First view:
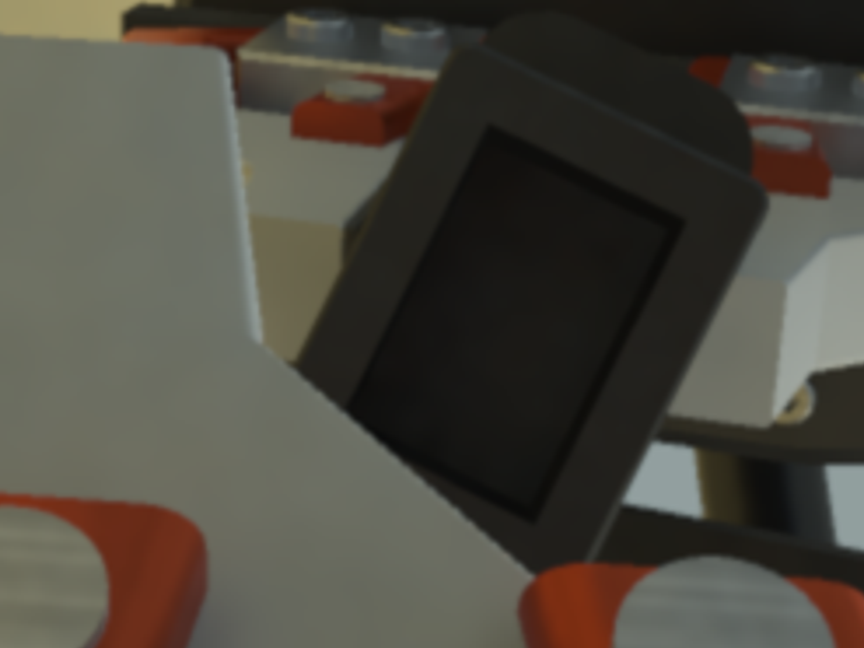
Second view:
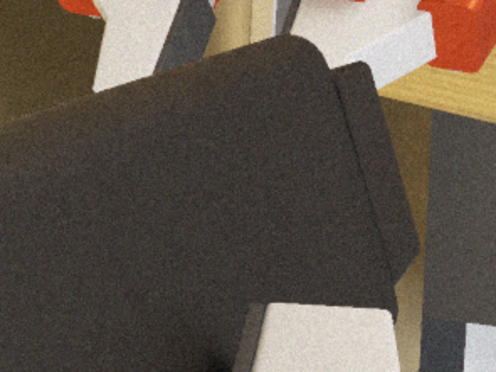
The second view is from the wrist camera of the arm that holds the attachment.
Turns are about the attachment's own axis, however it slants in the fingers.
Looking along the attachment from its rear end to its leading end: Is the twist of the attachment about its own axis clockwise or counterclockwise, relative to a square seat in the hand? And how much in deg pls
19° counterclockwise
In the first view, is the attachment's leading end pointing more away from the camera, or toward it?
Toward
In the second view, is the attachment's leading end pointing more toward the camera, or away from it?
Away
